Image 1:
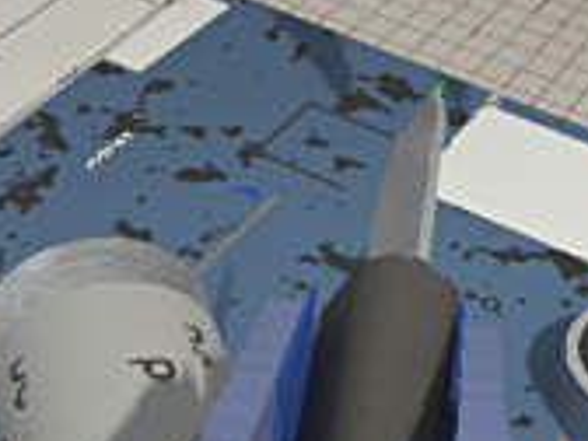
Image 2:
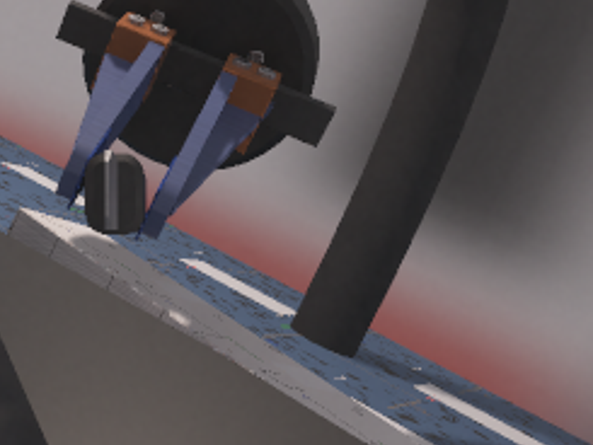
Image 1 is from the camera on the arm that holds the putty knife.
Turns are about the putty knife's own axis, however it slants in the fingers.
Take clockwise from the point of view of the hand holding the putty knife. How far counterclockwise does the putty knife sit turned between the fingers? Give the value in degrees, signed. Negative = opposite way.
-25

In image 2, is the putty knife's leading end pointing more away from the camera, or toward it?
toward

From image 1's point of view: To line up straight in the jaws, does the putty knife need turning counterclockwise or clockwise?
counterclockwise

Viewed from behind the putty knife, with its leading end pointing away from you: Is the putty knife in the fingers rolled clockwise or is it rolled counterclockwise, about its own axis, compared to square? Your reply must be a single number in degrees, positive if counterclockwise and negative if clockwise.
-25
